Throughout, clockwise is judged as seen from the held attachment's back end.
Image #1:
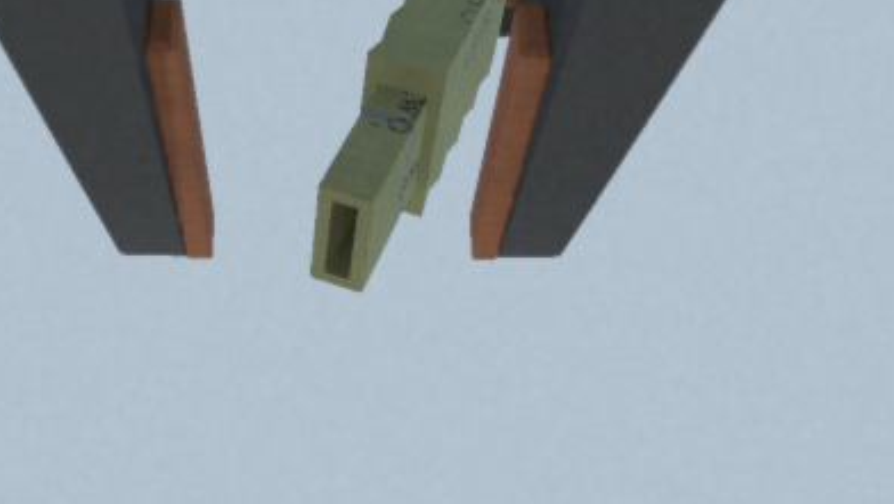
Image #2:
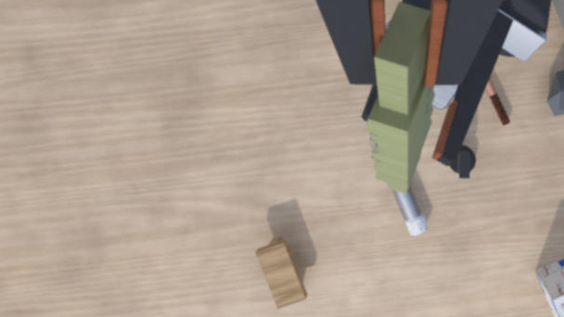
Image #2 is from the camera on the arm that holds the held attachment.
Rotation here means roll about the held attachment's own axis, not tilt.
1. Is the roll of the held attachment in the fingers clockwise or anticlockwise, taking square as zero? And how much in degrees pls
19.9° clockwise

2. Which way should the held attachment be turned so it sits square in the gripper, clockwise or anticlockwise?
anticlockwise
